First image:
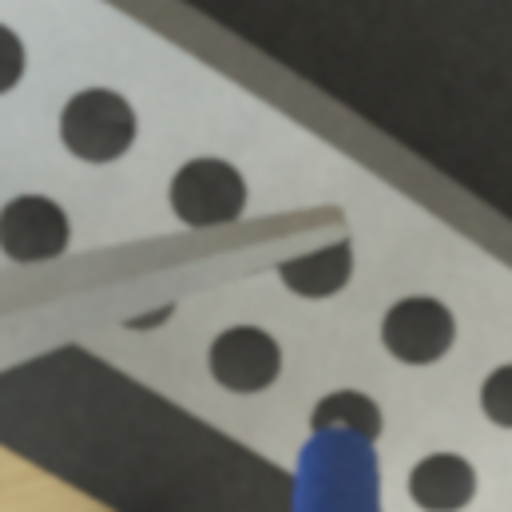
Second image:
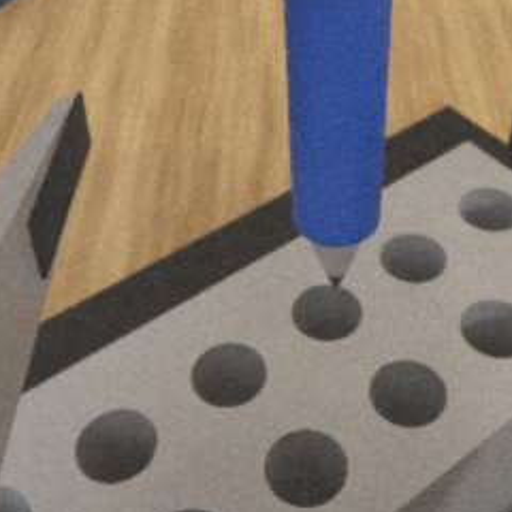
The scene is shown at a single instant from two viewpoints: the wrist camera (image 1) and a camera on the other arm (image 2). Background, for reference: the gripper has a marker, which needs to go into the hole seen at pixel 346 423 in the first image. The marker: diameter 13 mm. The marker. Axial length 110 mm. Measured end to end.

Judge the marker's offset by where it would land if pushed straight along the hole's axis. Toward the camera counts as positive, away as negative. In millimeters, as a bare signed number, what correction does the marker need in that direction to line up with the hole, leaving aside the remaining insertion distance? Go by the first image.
-13.2
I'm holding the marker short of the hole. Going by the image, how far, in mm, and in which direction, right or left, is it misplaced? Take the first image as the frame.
1.4 mm, left
